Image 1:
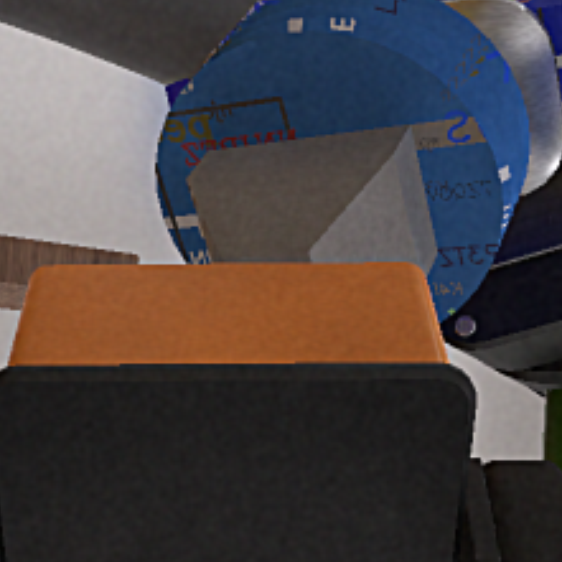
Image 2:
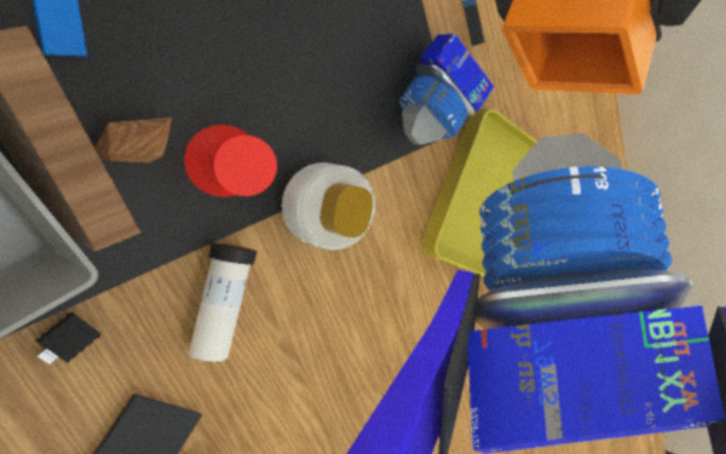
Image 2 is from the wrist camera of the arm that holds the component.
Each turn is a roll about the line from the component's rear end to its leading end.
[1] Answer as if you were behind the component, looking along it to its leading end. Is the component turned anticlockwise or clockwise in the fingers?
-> anticlockwise

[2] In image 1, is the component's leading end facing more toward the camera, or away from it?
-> toward

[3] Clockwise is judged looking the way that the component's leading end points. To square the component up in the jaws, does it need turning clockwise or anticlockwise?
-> clockwise

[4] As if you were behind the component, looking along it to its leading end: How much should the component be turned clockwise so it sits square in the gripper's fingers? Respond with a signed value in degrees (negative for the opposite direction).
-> 7

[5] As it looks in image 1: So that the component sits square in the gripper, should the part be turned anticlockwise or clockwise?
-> anticlockwise
